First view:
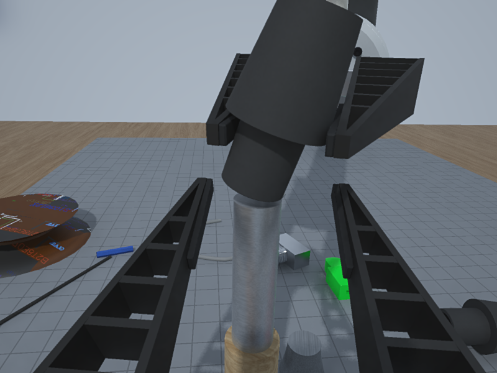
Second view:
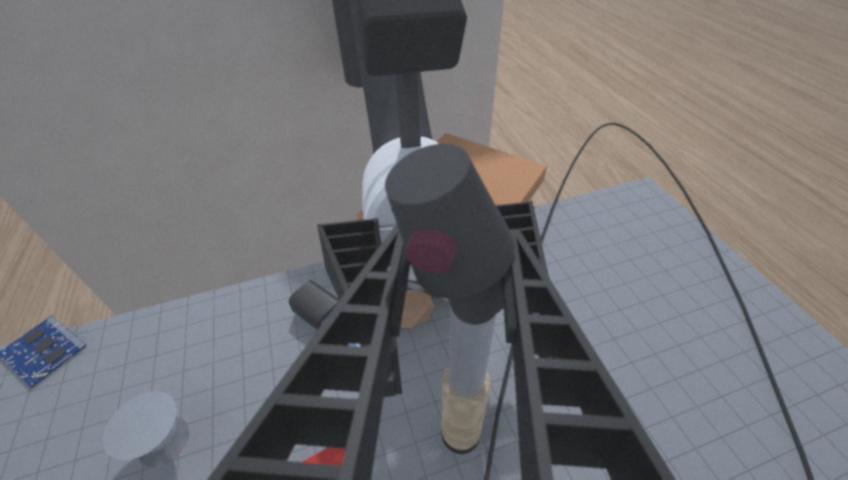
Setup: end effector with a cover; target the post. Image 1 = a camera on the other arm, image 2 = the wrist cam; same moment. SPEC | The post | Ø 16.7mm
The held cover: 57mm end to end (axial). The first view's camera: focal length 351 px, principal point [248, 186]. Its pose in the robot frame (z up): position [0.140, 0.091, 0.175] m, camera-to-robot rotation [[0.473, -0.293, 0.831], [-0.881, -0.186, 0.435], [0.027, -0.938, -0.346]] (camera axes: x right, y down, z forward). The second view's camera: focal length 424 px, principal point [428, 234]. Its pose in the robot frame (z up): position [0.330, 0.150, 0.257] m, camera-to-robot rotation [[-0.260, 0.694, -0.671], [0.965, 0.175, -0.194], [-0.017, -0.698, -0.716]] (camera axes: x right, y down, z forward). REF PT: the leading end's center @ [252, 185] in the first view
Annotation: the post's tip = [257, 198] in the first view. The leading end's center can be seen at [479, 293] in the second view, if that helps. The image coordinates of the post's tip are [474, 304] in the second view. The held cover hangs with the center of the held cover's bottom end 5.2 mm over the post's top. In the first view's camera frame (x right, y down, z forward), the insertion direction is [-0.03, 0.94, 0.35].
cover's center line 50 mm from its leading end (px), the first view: [311, 32]
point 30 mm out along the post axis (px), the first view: [261, 110]

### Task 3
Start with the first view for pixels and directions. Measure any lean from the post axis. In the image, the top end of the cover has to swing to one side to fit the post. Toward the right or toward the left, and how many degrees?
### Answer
Toward the left, 18°

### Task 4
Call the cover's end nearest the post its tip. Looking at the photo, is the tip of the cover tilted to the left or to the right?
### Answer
To the left.

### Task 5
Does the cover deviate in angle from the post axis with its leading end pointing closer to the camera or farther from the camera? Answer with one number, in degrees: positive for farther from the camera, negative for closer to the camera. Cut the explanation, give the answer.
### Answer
3

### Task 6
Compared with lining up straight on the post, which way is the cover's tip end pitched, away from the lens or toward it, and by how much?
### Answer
Away from the lens, 3°
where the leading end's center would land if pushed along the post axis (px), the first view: [251, 199]

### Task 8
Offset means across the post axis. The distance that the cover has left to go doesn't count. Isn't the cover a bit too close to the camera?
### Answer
Yes

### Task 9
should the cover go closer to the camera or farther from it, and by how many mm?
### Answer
farther from the camera, 0.6 mm
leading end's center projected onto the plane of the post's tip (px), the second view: [478, 302]
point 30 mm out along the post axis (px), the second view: [479, 248]
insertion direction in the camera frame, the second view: [0.02, 0.70, 0.72]

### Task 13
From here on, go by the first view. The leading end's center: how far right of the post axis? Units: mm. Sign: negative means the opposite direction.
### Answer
-2.0

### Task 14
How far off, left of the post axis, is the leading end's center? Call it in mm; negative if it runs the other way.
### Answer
2.0

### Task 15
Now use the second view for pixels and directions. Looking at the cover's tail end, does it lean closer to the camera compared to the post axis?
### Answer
yes

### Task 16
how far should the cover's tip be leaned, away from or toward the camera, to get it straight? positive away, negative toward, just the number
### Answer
-3°
